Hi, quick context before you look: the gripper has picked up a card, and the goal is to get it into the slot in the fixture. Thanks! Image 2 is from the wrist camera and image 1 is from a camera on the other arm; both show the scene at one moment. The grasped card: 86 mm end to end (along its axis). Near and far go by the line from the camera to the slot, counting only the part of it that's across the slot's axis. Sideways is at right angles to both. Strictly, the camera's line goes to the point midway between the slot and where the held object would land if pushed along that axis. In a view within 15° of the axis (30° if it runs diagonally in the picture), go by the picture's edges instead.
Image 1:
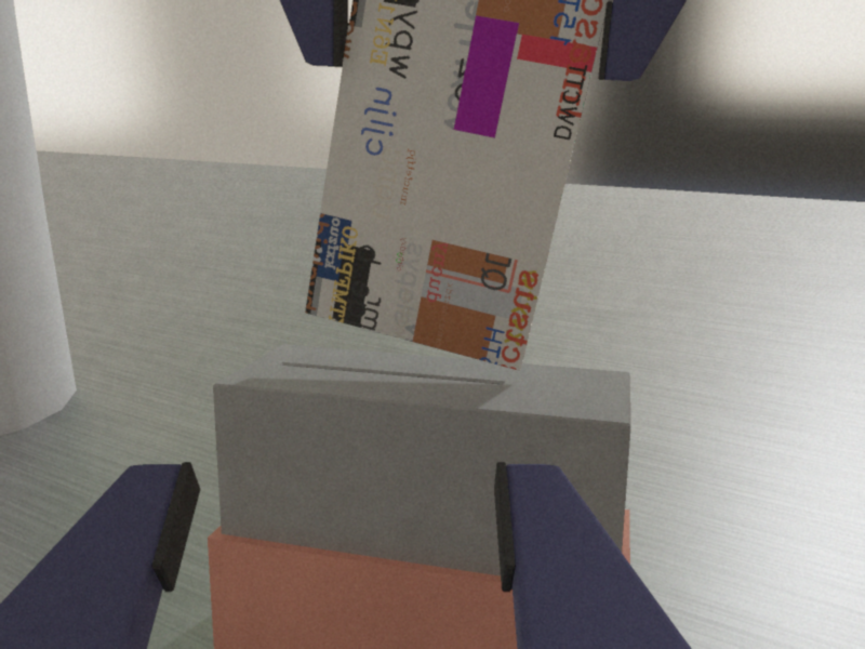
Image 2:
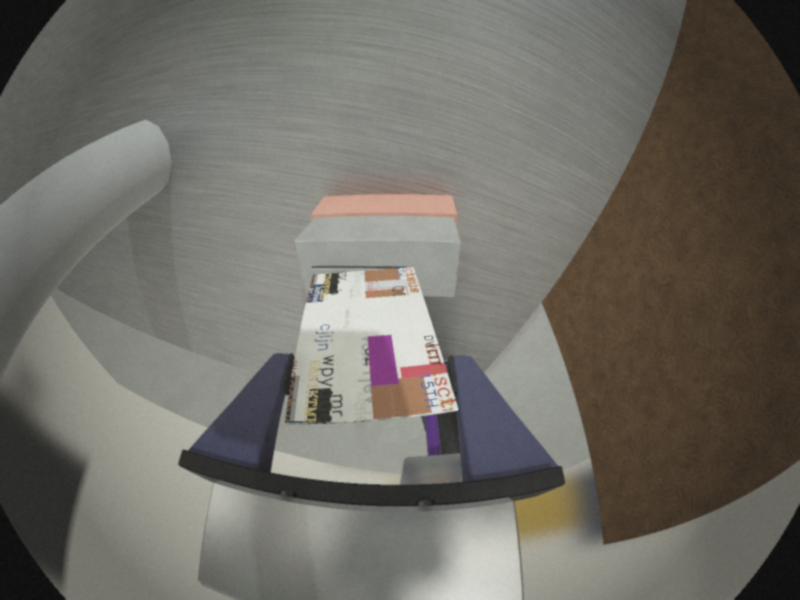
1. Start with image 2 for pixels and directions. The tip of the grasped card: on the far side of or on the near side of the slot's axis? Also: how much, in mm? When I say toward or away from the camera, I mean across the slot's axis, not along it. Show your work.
Image 2: leading end at (362, 271), slot at (357, 267)
Image 1: leading end at (409, 340), slot at (387, 372)
Let g be the gap along the axis, d the offset away from image 2's camera, and s the offset to the right in image 2
s ≈ 3.5 mm
In image 2 it looks 0.7 mm out along the axis: 0.54 g + 0.84 d - 0.02 s = 0.7
In image 1 it looks 7.5 mm out along the axis: 0.95 g - 0.23 d - 0.19 s = 7.5
Solving: g = 7.6 mm, d = -4.0 mm
=> near side, 4.0 mm

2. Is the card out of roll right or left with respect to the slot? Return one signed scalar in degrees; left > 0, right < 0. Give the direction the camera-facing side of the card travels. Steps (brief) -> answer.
Across its leading end, its midline runs from (315, 275) to (410, 268)
Matched to the slot, that would run from (315, 275) to (410, 267)
So it's rolled about 1° right
=> -1

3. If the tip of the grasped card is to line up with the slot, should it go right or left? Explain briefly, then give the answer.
Leading end at (362, 271), slot at (357, 267)
Gap along the axis ≈ 7.6 mm
Pushed straight in, it lands at (365, 264)
Its miss has a component of 6.2 px right
Scale that way ≈ 1.79 px/mm
Offset = 6.2 / 1.79 = 3.5 mm
=> left

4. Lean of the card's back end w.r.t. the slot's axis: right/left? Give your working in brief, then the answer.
Leading end at (362, 271)
50 mm back along its center line: (365, 338)
If it were straight, that would be at (341, 338)
The difference has a component of 22.4 px right
At about 2.57 px/mm, that's 22.4 / 2.57 = 8.7 mm
Its back end leans asin(8.7 / 50) = 10° that way, so its leading end points left
=> right
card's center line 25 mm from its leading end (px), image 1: (429, 238)
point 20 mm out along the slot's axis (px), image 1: (387, 290)
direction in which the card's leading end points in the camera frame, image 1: [-0.19, 0.95, 0.26]
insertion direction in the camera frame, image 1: [-0.01, 0.98, 0.22]
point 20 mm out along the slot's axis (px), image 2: (350, 288)
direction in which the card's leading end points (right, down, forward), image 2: [-0.13, -0.60, 0.79]
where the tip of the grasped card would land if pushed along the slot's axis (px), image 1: (409, 371)

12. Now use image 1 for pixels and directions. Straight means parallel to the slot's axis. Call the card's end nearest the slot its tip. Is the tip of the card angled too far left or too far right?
Too far left

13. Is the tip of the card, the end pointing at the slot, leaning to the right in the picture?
No
